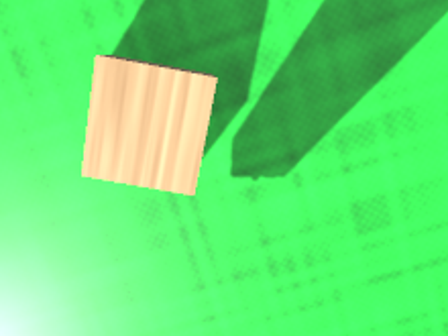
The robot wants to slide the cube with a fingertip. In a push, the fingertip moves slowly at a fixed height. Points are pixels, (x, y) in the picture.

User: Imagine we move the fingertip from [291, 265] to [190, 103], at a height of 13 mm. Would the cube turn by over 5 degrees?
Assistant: Yes.
